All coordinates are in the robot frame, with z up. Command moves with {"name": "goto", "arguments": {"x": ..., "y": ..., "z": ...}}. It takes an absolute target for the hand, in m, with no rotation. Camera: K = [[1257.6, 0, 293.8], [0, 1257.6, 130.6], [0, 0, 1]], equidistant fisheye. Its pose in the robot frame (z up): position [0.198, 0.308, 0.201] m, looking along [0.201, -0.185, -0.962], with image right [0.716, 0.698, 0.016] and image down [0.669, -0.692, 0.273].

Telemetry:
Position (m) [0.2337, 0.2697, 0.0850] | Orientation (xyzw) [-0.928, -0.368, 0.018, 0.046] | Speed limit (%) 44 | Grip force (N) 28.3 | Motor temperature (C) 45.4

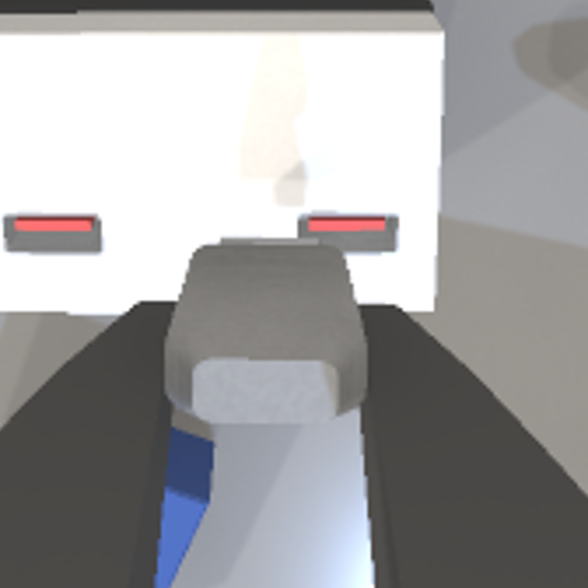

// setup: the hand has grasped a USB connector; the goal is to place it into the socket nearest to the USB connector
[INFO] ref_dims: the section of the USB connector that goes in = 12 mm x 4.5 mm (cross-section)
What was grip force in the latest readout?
28.3 N
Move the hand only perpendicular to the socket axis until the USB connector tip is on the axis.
{"name": "goto", "arguments": {"x": 0.2406, "y": 0.2768, "z": 0.0850}}
